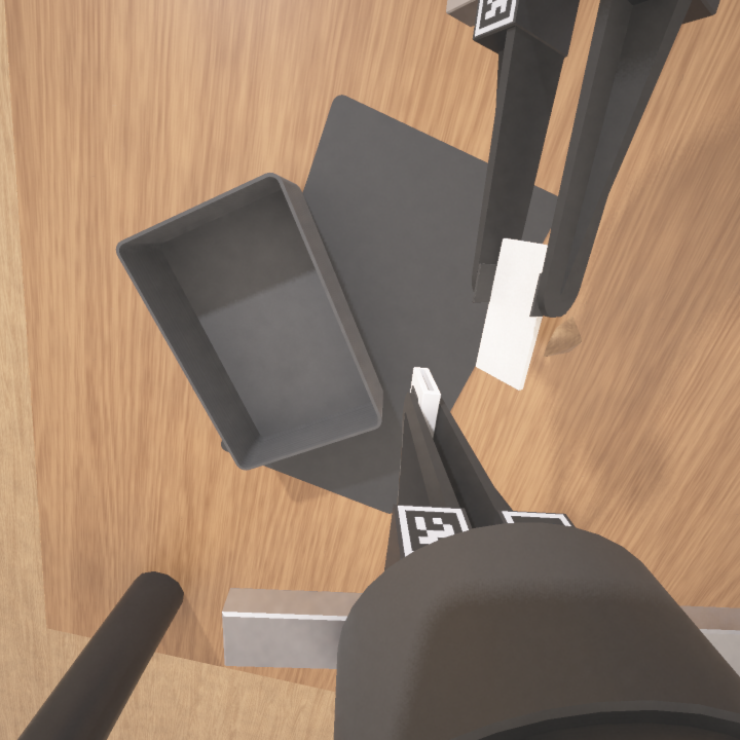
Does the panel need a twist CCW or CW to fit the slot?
It needs a 27° twist CW.
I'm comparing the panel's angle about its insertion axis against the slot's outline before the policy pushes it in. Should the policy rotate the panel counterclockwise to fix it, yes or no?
No.
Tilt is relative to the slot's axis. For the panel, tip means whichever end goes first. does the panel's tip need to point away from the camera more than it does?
no
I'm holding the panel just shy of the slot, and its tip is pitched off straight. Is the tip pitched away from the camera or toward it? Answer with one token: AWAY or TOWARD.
AWAY
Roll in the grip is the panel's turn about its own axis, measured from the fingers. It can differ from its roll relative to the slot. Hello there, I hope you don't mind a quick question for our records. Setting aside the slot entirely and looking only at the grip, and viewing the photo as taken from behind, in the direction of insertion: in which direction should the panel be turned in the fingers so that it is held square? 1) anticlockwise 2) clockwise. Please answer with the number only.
1
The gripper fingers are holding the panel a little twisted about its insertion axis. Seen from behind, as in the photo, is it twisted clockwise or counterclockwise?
Clockwise
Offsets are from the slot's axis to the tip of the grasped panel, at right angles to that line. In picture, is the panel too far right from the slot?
Yes
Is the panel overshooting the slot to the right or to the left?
right
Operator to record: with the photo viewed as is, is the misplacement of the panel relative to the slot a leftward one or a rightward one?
Rightward
